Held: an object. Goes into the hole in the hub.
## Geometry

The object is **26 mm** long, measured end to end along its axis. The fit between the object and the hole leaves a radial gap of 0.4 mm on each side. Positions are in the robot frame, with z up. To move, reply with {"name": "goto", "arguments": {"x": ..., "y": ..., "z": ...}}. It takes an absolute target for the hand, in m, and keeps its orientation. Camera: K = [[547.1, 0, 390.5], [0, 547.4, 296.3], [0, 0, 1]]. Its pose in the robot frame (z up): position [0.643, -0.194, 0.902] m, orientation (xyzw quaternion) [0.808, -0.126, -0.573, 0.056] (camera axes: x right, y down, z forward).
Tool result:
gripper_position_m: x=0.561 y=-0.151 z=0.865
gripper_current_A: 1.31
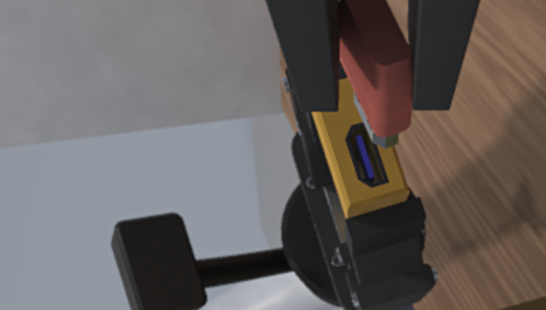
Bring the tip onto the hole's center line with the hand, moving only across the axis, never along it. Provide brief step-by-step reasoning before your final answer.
Now at x=0.561 y=-0.151 z=0.865
Move by x=0.000 y=0.003 z=0.000
x: 0.561 + 0.000 = 0.561
y: -0.151 + 0.003 = -0.148
z: 0.865 + 0.000 = 0.865
So: {"name": "goto", "arguments": {"x": 0.561, "y": -0.148, "z": 0.865}}
